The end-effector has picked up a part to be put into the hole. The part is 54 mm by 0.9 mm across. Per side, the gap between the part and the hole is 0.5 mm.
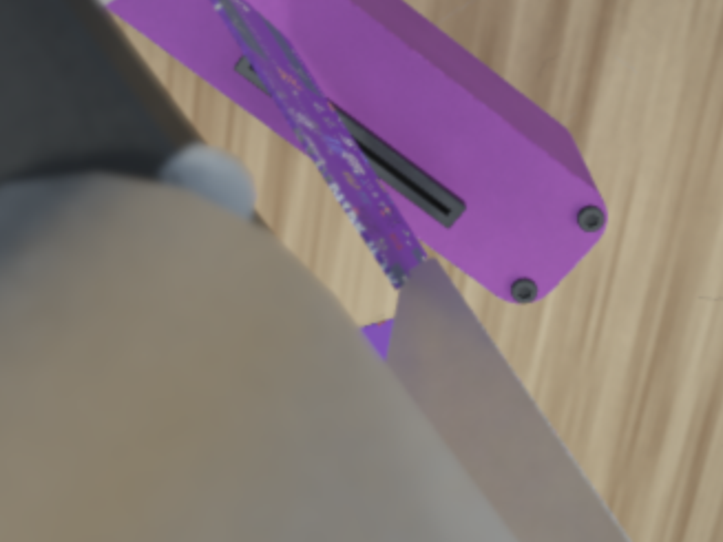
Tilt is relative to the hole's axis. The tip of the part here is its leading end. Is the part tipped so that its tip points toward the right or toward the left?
Its tip points toward the right.

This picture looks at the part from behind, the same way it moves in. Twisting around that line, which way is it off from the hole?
Clockwise.

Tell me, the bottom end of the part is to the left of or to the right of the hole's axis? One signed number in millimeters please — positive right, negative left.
1

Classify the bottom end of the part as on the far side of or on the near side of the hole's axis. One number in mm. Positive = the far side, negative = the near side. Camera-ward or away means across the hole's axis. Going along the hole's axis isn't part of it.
-2

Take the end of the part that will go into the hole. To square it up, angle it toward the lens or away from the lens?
Toward the lens

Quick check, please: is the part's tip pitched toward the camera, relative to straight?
No

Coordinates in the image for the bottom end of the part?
[355, 147]

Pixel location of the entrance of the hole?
[351, 140]

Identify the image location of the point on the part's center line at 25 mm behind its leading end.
[341, 140]

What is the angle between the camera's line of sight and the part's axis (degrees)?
7 deg

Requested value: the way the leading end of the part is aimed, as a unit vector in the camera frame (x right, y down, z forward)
[0.11, 0.04, 0.99]

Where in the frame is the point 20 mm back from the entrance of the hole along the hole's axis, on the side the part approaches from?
[347, 170]

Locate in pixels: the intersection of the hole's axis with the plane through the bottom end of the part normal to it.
[349, 155]

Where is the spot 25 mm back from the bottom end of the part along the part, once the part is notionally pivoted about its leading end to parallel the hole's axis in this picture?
[350, 189]

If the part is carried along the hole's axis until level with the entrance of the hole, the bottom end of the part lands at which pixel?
[357, 132]
